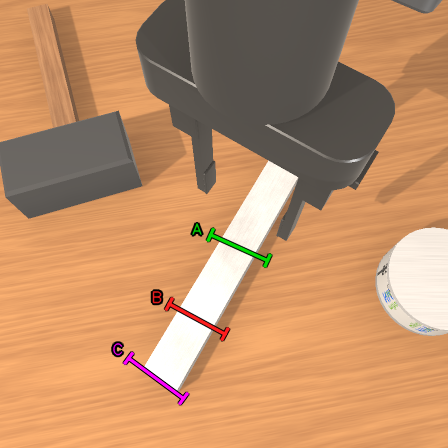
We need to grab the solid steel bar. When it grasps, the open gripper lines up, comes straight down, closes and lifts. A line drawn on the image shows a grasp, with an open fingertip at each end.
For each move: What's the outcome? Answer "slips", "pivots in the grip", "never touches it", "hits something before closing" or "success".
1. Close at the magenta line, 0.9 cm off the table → pivots in the grip
